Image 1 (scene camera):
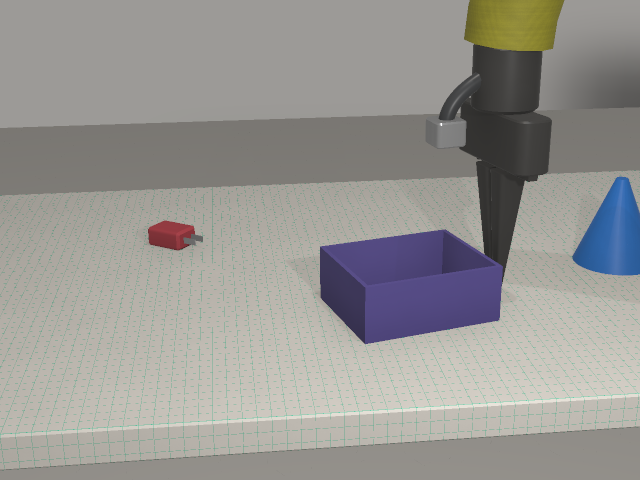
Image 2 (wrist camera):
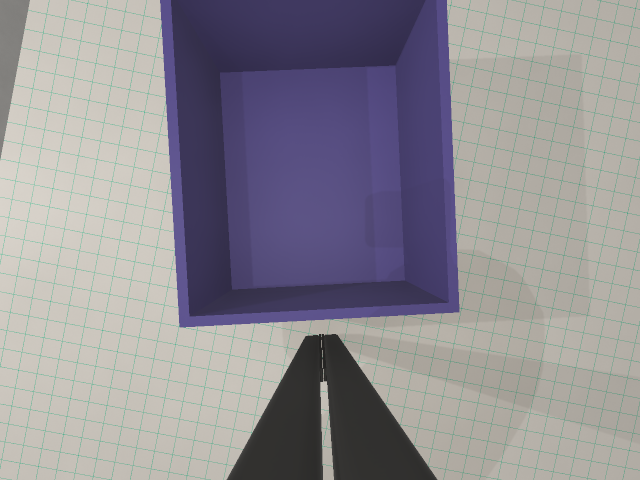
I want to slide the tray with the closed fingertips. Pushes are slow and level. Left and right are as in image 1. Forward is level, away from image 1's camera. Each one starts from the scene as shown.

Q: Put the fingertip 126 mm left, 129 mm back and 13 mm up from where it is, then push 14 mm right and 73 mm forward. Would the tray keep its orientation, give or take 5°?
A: No.

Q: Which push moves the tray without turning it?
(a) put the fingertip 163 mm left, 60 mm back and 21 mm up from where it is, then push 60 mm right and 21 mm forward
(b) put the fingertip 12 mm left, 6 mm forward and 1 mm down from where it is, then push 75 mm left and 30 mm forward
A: (a)

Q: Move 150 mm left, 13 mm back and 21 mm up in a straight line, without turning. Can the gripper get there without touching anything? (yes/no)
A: no

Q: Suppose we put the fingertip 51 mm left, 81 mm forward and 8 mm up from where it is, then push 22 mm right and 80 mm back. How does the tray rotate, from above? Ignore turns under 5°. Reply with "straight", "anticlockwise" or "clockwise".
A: clockwise

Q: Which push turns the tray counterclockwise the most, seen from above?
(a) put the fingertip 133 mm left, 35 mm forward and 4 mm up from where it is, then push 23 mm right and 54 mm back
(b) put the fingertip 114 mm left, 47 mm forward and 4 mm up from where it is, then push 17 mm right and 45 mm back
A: (a)

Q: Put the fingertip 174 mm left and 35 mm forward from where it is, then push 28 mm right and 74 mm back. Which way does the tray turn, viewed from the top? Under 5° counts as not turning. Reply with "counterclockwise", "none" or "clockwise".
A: counterclockwise
